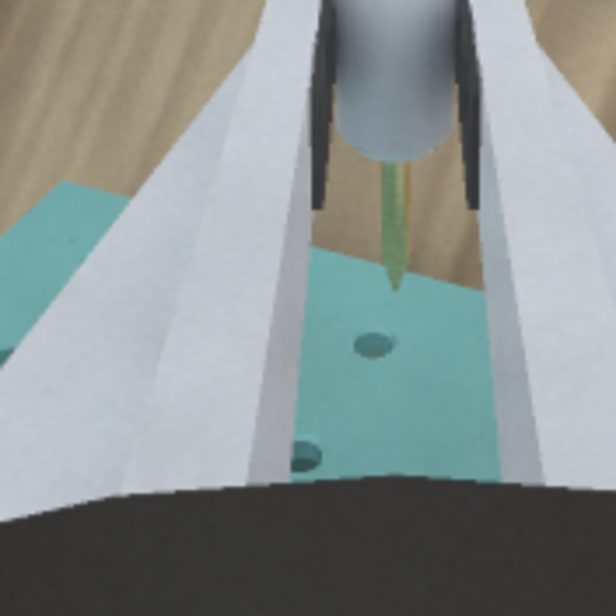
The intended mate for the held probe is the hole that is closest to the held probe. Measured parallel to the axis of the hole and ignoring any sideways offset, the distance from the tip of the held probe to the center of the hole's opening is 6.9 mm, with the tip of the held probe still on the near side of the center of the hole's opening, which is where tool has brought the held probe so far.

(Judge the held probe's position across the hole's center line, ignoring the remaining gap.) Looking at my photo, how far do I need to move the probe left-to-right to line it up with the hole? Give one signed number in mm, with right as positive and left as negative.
-2.3 mm
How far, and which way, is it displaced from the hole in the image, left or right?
2.3 mm right
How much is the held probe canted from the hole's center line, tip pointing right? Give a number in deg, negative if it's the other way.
0
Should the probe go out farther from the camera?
Yes
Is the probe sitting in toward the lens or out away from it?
in
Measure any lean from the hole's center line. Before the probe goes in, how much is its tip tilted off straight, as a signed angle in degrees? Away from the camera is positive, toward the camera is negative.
-5°
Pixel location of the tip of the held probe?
(395, 291)
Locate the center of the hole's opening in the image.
(373, 341)
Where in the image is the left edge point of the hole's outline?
(353, 342)
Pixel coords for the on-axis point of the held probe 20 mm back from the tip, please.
(395, 109)
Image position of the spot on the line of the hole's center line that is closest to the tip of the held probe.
(372, 286)
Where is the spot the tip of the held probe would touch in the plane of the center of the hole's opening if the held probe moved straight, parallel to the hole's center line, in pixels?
(396, 347)
